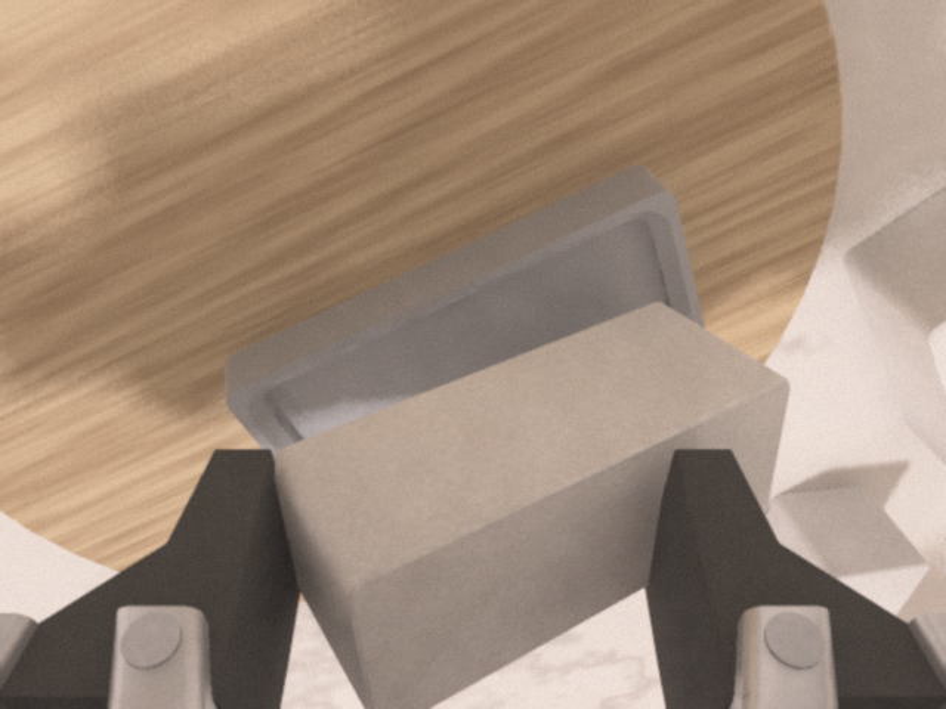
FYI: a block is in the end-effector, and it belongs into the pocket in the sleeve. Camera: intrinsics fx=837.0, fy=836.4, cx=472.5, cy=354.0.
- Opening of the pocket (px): [483, 373]
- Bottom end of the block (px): [490, 440]
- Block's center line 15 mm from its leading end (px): [563, 514]
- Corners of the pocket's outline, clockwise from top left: [257, 403], [652, 219], [685, 347], [339, 505]
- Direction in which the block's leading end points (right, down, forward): [-0.51, -0.46, 0.73]
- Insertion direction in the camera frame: [-0.25, -0.61, 0.75]
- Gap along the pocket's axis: 12 mm
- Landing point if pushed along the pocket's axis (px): [465, 377]
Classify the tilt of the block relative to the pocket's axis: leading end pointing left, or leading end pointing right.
Left
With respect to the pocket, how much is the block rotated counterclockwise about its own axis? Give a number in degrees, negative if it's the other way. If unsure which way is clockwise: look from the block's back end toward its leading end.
-19
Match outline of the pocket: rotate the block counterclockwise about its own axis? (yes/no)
Yes
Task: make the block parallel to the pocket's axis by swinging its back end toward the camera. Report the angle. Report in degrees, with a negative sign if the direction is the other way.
-1
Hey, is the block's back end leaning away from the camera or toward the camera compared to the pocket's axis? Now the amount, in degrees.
Toward, 1°
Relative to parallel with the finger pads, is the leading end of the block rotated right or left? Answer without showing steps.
Left
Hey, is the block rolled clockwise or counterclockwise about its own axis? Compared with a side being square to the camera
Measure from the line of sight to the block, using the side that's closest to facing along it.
Clockwise
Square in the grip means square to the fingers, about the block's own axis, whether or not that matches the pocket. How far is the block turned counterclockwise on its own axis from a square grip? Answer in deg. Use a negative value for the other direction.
+4
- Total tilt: 17°
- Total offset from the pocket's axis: 3 mm
